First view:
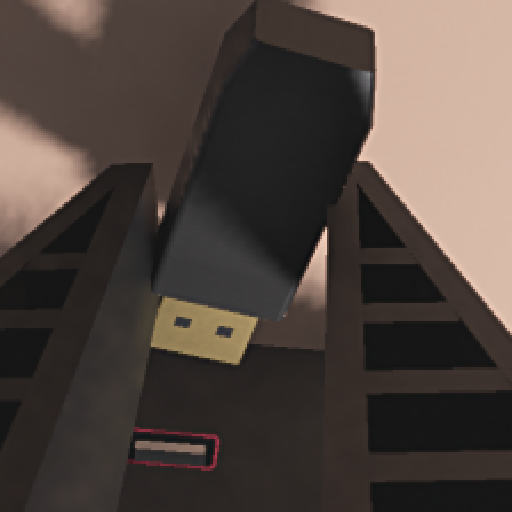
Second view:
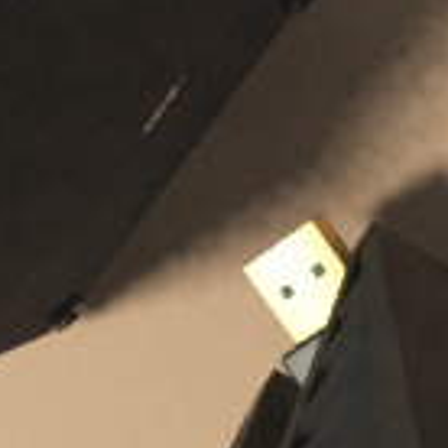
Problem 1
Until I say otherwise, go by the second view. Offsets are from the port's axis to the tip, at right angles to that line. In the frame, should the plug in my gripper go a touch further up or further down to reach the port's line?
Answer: up
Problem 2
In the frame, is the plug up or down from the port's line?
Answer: It's down from the line in the frame.
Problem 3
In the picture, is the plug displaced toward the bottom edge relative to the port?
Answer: Yes
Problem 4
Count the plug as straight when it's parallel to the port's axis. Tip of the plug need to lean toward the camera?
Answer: No
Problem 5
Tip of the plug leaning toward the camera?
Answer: Yes
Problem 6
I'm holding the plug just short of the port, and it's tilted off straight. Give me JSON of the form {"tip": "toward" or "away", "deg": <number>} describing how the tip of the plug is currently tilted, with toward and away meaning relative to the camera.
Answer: {"tip": "toward", "deg": 6}
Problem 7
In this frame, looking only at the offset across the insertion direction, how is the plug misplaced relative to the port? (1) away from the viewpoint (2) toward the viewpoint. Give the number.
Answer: 1
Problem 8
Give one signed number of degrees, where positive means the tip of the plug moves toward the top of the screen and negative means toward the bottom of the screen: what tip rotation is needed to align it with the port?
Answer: -14
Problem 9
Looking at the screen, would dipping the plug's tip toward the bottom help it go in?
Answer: Yes
